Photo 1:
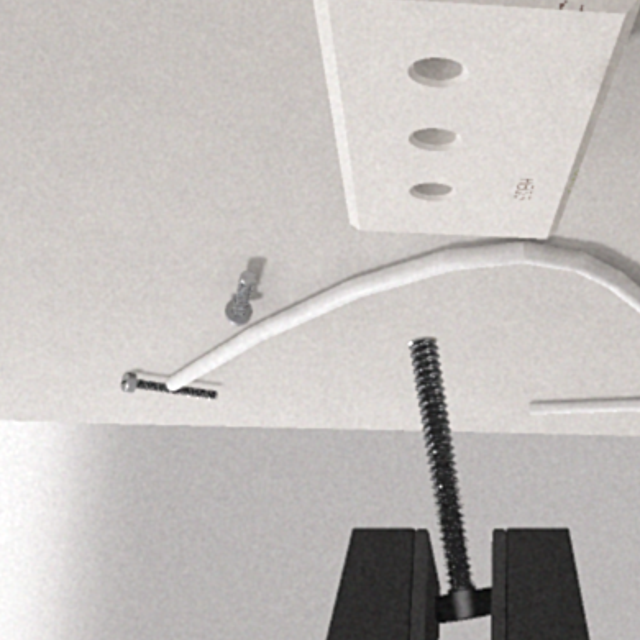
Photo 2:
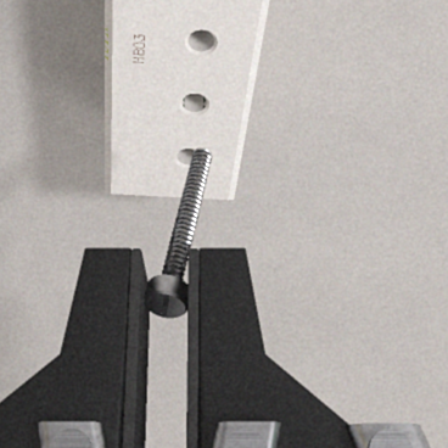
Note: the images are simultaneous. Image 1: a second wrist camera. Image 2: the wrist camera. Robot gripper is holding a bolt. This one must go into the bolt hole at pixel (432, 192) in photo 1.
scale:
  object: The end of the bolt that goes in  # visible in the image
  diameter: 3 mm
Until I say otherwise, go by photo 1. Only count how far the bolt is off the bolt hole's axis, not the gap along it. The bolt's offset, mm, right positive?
-1 mm
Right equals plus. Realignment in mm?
1 mm
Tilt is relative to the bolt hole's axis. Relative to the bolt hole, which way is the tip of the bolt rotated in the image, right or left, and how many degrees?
Left, 10 degrees
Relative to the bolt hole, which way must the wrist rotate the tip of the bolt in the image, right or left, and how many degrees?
Right, 10 degrees
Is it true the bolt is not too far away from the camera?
Yes
